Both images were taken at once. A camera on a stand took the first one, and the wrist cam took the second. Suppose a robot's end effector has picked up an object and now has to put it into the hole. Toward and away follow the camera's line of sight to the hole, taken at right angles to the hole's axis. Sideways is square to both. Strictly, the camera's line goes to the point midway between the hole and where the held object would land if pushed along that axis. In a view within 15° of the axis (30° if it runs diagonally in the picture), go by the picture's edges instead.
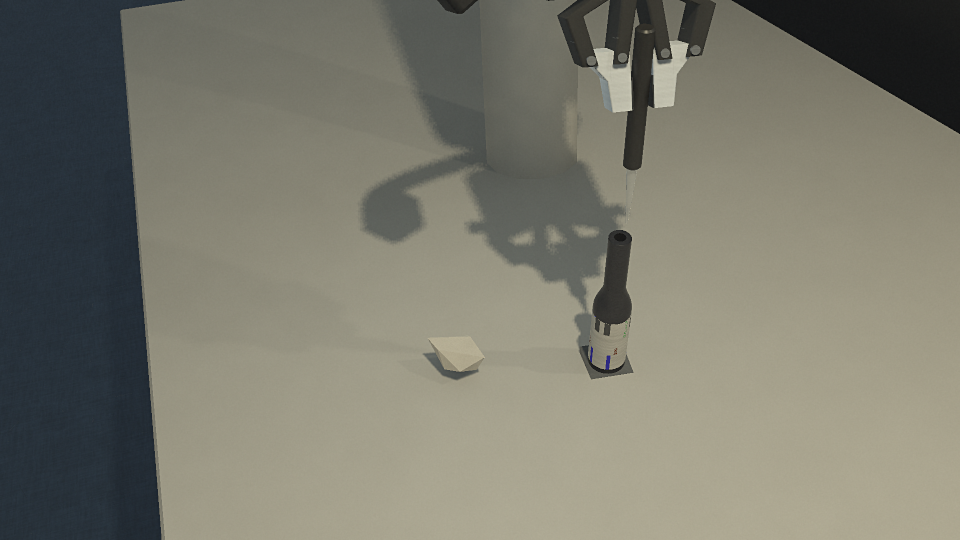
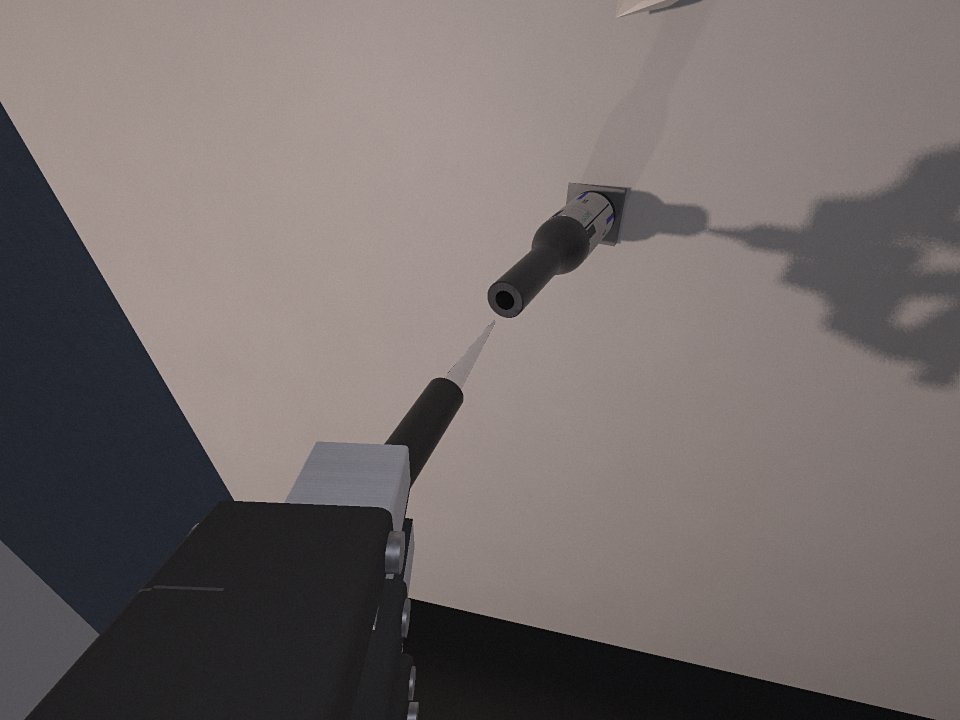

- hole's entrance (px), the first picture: (620, 237)
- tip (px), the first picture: (626, 222)
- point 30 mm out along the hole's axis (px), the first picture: (625, 195)
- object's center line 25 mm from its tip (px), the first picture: (630, 183)
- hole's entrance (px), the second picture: (504, 300)
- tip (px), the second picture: (493, 321)
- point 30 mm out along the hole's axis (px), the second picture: (459, 344)
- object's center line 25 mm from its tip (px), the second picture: (463, 367)
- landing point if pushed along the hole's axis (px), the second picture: (506, 308)
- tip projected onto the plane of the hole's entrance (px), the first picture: (625, 235)
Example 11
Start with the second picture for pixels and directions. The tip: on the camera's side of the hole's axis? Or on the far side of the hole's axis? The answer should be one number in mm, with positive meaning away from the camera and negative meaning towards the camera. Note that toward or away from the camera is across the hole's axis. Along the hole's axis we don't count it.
2
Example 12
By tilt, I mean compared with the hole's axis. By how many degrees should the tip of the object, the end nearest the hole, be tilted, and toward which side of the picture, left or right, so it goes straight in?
6° to the right
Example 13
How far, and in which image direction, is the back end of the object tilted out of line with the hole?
6° to the right
